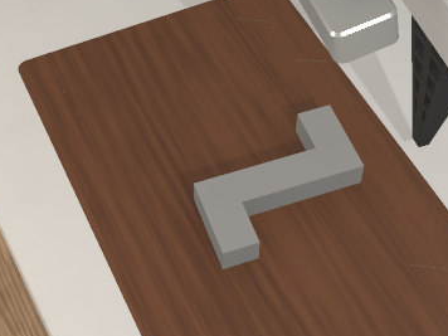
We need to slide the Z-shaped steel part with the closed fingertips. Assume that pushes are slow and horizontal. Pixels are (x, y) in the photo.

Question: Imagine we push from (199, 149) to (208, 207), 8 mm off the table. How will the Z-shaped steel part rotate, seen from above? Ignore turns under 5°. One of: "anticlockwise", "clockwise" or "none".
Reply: anticlockwise
